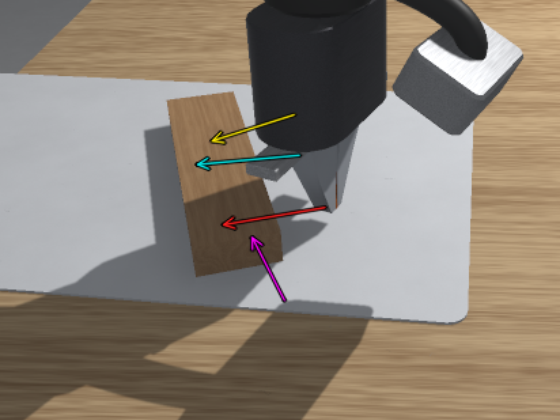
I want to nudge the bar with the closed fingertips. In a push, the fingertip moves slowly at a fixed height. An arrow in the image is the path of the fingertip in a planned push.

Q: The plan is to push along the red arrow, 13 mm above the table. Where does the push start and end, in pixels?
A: From (325, 207) to (223, 224)

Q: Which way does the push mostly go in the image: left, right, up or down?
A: left

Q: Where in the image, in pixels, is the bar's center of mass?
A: (217, 170)

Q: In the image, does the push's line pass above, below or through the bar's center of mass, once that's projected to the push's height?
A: Below it

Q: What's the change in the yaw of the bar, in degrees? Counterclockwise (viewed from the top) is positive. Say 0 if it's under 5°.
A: -18
